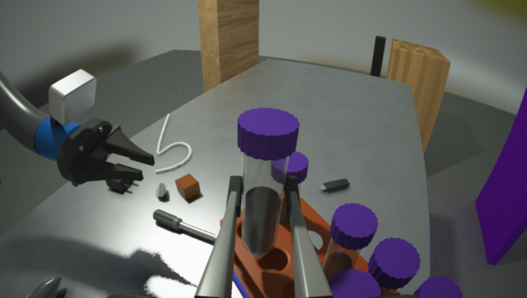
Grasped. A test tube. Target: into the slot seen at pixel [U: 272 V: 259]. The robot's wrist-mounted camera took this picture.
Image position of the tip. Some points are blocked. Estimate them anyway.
(257, 256)
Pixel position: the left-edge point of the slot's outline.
(257, 258)
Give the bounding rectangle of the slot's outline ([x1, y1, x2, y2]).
[257, 247, 288, 272]
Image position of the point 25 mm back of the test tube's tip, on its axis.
(259, 237)
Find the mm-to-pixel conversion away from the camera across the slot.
1.0
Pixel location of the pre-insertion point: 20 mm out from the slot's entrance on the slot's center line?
(273, 246)
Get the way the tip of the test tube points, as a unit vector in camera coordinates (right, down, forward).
[-0.06, 0.84, 0.54]
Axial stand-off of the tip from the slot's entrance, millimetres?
14.7 mm
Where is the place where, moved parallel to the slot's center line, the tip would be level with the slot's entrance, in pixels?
(257, 265)
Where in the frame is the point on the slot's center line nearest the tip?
(273, 249)
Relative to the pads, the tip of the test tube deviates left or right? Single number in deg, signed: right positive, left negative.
-3
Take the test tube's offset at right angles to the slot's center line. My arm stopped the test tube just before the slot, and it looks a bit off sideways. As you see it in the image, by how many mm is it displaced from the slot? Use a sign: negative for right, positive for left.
+12.6 mm
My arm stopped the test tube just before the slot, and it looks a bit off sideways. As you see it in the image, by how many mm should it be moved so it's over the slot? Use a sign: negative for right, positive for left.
-12.6 mm
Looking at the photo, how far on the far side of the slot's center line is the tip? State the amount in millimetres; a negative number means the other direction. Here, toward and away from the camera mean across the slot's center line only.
-6.9
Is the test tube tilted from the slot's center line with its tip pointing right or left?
Left
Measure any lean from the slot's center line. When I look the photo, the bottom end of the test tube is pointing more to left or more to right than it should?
left
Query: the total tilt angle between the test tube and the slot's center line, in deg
3°
